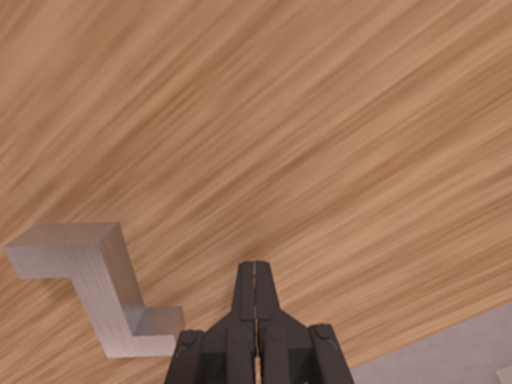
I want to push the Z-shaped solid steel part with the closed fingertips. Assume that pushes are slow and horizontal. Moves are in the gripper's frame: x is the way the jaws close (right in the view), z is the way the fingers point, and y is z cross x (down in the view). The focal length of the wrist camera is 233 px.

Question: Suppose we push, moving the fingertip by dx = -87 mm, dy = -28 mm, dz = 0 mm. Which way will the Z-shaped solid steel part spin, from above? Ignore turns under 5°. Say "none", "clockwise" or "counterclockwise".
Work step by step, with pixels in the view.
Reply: The push goes from (254, 279) to (40, 237).
In the view, it goes mostly left.
The center of mass is at (112, 294).
The push's line passes above the center of mass.
Pushing left, above the center of mass, turns it counterclockwise.
Answer: counterclockwise
